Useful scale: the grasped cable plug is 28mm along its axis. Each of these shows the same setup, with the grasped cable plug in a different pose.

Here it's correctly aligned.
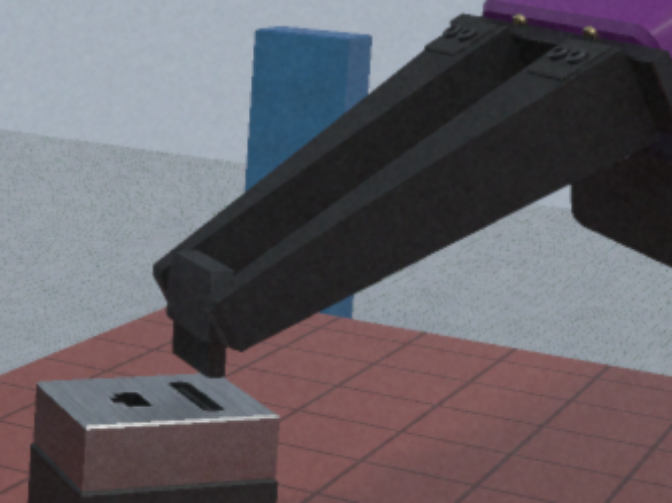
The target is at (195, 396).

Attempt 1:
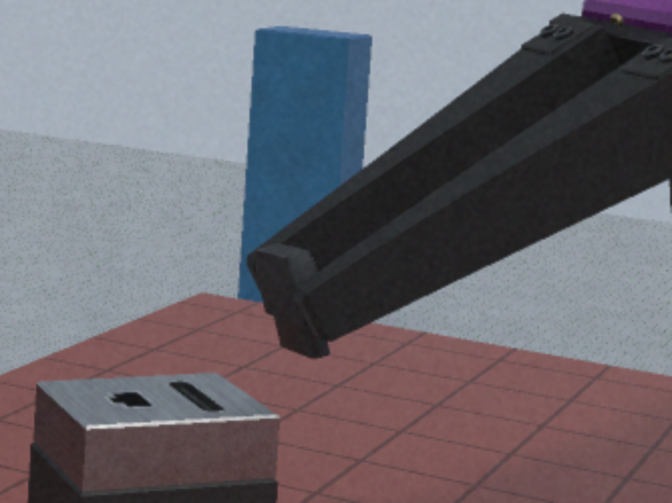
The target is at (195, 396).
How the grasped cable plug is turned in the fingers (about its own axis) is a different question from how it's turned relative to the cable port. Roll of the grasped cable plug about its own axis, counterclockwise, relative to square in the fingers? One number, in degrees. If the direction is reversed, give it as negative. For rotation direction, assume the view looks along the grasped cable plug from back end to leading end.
1
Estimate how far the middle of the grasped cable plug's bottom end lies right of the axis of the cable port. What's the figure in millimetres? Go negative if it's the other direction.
28.0
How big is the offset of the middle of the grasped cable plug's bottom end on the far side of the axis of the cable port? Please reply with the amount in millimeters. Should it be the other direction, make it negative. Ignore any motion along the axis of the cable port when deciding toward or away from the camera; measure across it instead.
11.8
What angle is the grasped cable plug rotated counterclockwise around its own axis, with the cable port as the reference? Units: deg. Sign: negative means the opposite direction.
-4

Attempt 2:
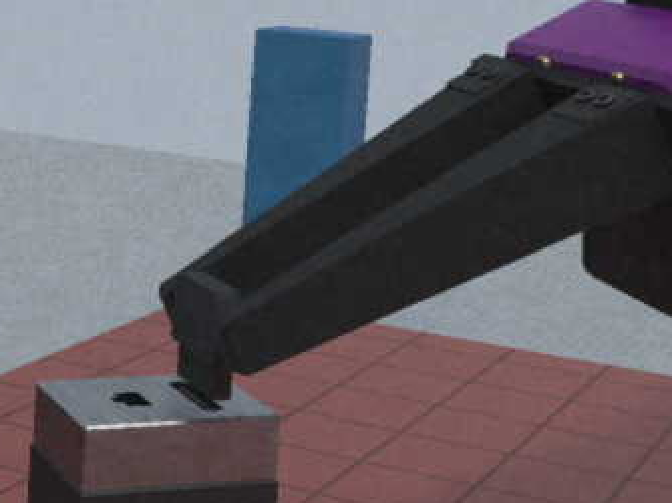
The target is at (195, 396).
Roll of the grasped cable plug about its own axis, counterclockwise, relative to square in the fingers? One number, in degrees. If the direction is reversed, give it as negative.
0
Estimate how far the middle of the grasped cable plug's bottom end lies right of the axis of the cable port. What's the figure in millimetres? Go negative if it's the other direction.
1.9
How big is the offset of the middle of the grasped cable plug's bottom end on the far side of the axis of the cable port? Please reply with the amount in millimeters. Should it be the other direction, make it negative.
-8.8
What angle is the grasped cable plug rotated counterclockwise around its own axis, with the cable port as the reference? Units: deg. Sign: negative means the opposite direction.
0

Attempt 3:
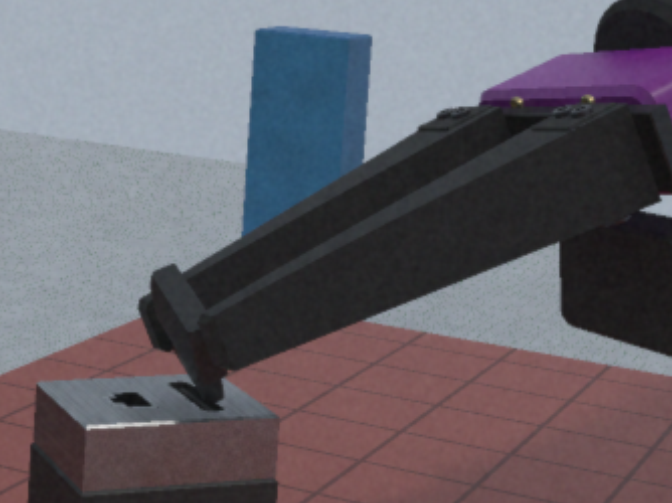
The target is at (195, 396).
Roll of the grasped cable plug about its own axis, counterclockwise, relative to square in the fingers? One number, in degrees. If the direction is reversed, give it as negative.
-11
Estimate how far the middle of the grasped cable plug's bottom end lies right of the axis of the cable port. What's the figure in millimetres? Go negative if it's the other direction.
-0.1
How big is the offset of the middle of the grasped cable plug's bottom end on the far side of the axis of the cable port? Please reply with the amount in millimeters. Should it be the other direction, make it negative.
0.1
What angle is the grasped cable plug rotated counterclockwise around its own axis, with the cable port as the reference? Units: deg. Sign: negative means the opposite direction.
0

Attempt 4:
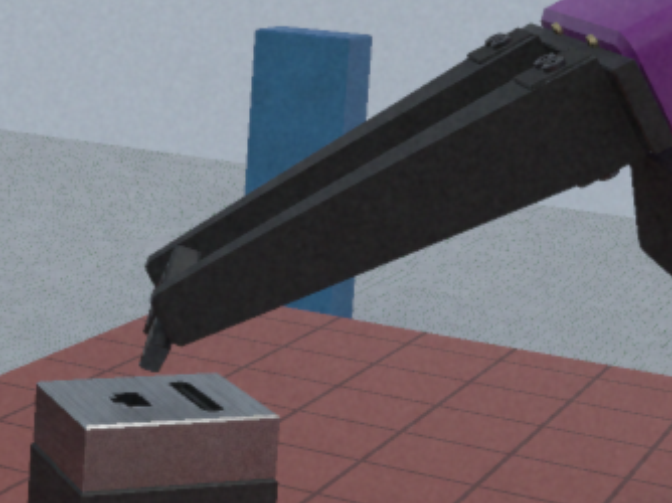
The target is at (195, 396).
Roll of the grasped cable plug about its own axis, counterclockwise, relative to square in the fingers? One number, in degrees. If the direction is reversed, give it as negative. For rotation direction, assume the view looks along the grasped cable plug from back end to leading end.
-4
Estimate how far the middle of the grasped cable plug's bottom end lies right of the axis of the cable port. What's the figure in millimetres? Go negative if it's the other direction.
-11.5
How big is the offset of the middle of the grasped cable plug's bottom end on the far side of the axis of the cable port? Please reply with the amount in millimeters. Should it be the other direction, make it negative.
-4.8
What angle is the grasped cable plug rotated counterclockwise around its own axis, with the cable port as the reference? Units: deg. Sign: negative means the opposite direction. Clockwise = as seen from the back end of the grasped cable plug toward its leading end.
-20

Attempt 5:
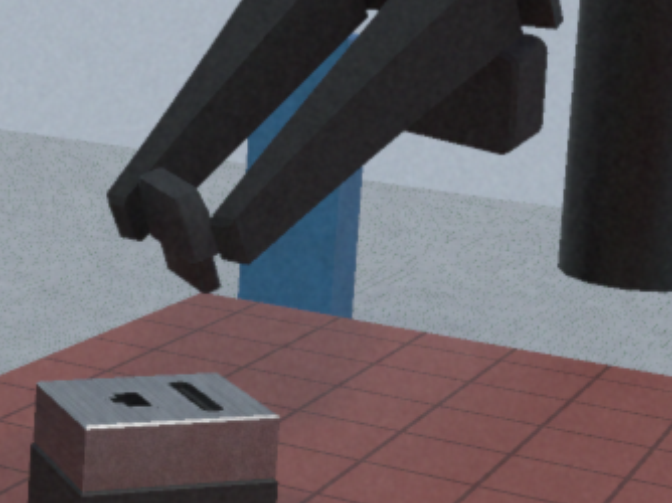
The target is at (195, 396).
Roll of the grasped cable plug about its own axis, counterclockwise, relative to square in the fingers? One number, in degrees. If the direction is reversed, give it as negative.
-28
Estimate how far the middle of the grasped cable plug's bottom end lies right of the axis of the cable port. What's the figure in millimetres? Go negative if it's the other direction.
-2.4
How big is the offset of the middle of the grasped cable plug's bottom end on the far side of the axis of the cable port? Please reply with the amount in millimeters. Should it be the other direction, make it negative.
3.9
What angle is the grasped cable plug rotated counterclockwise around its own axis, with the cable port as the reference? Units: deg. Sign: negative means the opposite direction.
1

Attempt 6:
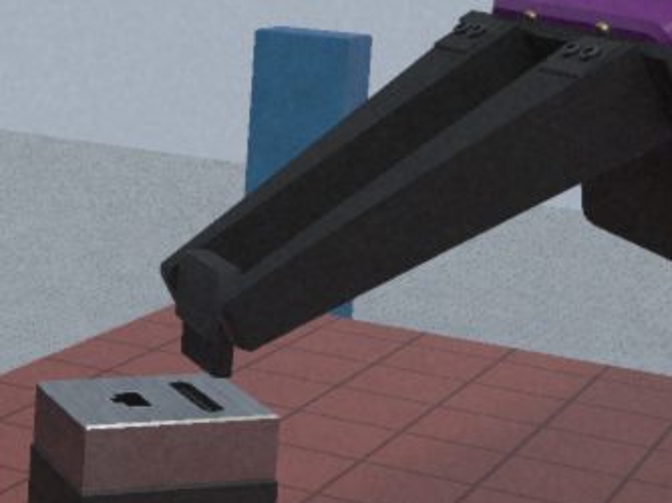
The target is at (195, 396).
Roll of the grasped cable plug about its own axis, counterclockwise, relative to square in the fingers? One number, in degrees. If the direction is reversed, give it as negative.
-2
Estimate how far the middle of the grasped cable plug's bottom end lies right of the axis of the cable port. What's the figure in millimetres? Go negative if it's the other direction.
2.1
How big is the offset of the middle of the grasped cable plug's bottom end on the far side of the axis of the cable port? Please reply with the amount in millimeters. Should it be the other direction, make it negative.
-5.0
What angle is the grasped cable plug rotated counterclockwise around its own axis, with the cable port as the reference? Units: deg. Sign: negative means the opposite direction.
-2

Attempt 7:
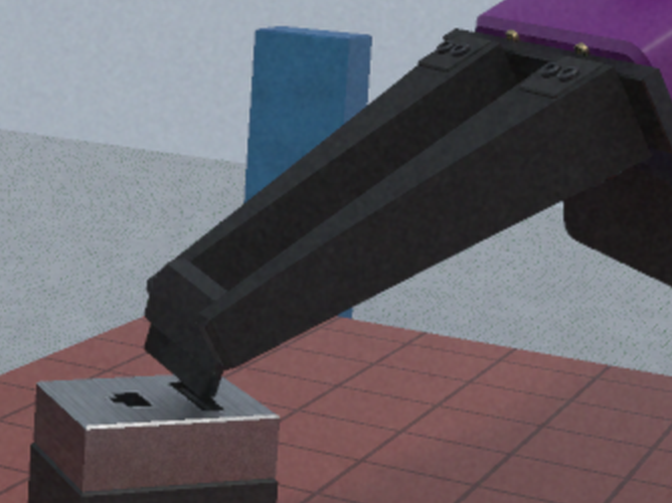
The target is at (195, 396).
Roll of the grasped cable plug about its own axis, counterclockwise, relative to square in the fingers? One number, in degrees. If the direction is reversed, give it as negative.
24
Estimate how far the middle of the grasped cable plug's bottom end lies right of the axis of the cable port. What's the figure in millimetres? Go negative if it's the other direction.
-4.8
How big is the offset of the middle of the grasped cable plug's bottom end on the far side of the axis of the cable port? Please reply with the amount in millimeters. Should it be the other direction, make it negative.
6.5
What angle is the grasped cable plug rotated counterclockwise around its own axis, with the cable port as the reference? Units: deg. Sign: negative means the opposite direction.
23
